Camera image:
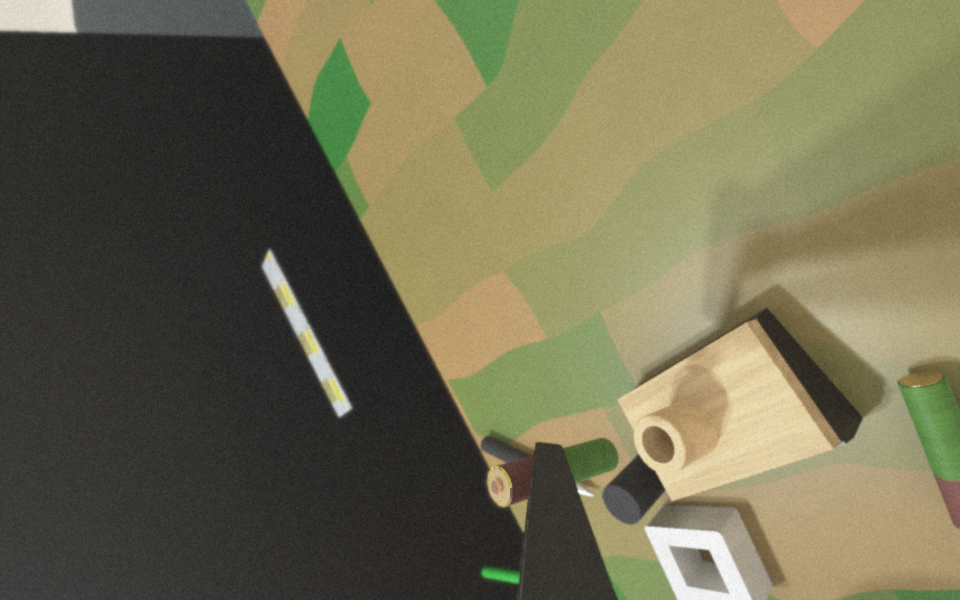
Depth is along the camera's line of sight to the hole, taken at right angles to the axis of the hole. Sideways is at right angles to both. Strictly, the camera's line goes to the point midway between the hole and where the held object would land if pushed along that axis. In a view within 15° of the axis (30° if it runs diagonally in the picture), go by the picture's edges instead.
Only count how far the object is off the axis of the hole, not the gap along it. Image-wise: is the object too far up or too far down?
Too far up
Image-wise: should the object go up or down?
Down
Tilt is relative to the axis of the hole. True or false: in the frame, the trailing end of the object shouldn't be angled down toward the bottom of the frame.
False
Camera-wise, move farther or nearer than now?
Nearer
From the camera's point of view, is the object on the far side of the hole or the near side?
The far side
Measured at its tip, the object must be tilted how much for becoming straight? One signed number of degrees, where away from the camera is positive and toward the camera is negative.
-5.4°
